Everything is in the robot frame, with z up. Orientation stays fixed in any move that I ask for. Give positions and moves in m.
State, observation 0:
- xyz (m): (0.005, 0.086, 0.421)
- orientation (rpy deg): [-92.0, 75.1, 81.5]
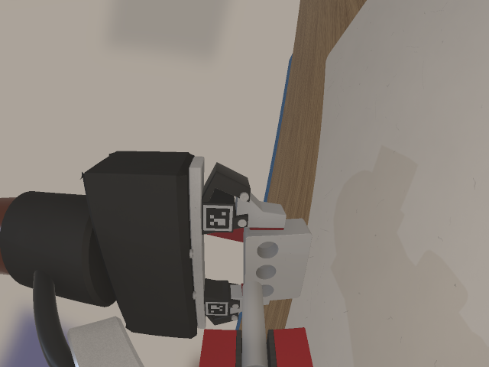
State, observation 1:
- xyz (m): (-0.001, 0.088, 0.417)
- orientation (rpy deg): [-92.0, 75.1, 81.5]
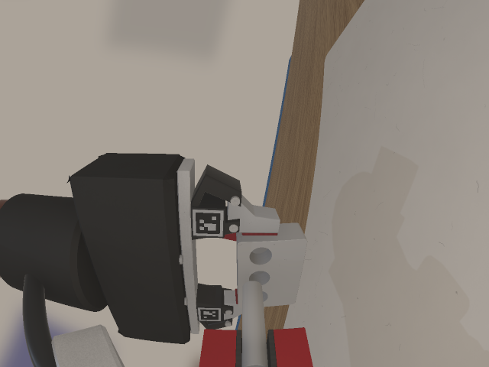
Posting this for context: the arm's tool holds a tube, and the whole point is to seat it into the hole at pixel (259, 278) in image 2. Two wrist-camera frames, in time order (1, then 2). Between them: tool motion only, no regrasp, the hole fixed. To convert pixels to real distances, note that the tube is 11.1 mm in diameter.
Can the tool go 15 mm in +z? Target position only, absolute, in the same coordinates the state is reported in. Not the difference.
(-0.001, 0.088, 0.432)
